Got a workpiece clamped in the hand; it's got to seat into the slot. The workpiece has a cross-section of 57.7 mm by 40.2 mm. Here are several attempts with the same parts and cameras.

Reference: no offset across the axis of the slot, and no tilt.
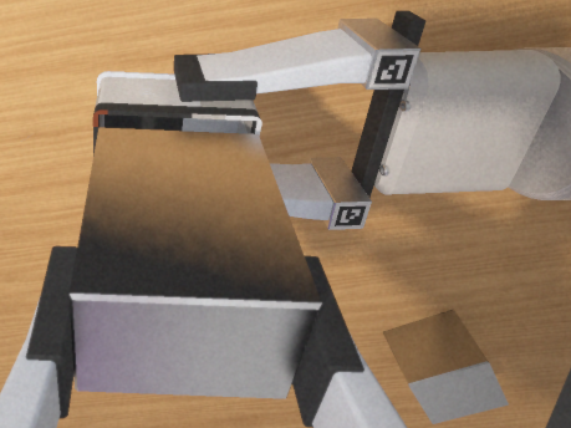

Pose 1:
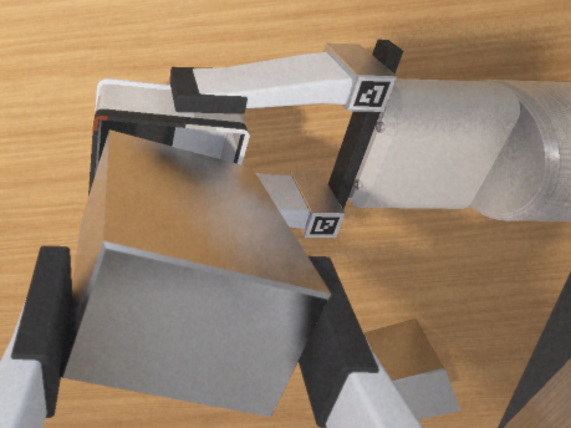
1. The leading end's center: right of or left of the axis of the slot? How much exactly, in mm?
left, 0.3 mm

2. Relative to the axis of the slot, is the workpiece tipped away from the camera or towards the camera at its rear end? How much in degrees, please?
towards, 13 degrees

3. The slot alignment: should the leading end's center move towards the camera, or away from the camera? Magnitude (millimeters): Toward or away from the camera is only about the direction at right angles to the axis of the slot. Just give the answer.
away, 0.1 mm

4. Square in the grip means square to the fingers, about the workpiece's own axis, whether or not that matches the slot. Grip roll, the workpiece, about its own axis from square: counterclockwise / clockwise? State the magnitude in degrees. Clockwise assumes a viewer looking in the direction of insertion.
clockwise, 15 degrees

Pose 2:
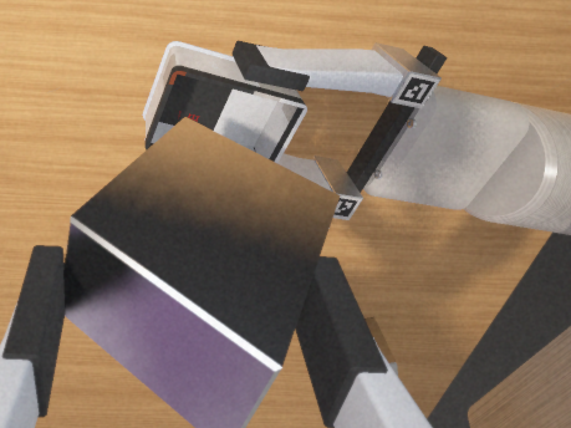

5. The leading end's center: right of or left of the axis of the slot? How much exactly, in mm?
right, 0.2 mm

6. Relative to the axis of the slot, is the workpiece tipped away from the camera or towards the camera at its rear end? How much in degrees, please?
towards, 15 degrees

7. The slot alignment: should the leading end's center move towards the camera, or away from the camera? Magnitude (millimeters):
away, 0.7 mm

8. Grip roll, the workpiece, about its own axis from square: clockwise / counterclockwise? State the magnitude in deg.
clockwise, 9 degrees

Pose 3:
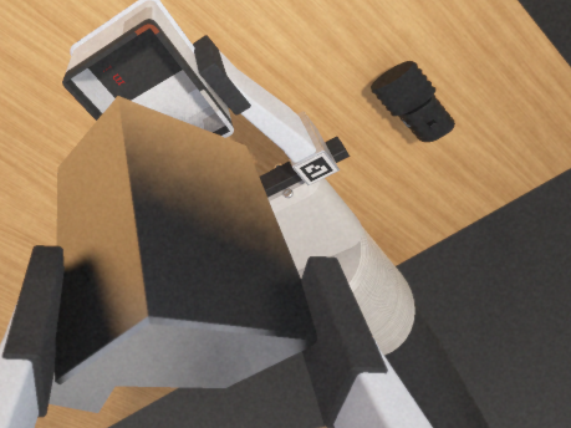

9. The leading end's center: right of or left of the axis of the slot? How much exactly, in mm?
right, 1.5 mm

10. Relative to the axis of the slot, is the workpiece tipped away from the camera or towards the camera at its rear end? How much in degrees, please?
away, 11 degrees

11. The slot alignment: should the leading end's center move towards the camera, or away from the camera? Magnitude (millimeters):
towards, 3.1 mm

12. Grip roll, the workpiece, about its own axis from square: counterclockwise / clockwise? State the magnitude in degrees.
clockwise, 33 degrees

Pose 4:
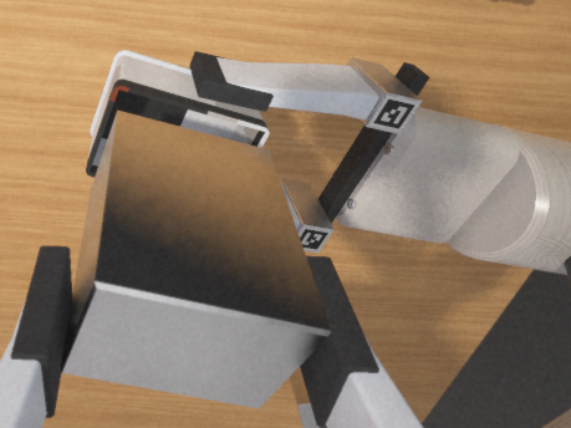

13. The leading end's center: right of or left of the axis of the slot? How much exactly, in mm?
right, 0.2 mm

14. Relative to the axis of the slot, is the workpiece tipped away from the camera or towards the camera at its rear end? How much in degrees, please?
away, 2 degrees

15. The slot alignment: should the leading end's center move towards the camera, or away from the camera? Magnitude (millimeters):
away, 0.2 mm

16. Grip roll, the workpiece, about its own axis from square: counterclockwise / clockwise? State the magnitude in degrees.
clockwise, 15 degrees
